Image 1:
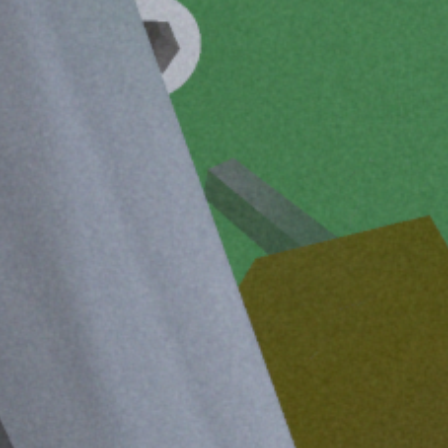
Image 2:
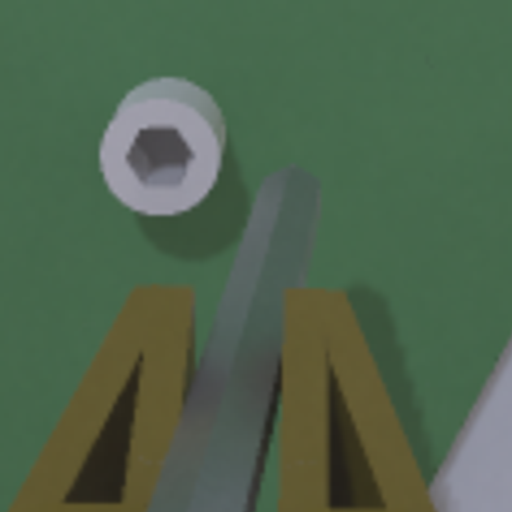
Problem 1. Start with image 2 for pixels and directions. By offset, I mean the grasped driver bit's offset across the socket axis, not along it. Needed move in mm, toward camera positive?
-3.0 mm
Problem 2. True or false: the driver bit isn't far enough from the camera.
True
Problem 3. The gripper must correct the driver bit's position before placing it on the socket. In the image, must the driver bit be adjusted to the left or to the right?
To the left
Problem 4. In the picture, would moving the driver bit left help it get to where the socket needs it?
Yes
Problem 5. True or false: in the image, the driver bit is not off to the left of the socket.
True
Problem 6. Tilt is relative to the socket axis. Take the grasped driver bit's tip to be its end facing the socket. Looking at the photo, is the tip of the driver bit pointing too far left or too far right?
It's pointing too far right.
